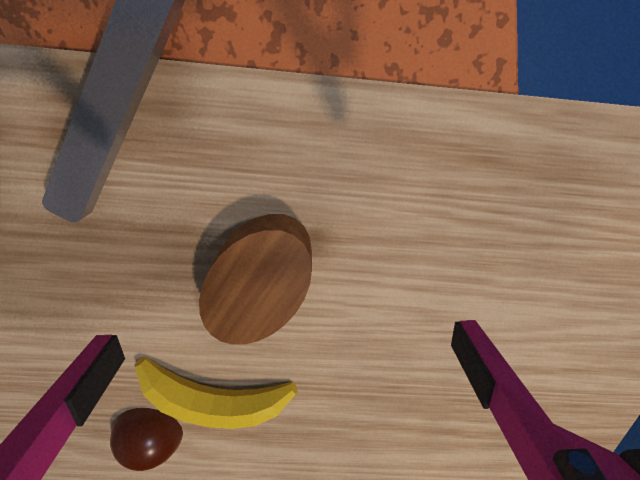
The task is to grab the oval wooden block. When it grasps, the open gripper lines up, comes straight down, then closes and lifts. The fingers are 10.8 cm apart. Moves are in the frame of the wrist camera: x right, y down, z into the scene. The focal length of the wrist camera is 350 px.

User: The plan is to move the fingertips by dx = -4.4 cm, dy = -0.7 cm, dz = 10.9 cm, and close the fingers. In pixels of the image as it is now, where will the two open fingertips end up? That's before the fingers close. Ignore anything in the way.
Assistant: (149, 284) and (319, 277)

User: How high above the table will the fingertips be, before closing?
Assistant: 0.6 cm

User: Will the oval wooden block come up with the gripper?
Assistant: Yes.

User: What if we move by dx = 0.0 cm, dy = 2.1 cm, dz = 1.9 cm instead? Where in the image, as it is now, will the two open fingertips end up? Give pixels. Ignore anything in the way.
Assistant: (150, 385) and (433, 373)

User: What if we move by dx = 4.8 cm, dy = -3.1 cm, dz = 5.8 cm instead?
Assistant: (286, 247) and (505, 239)
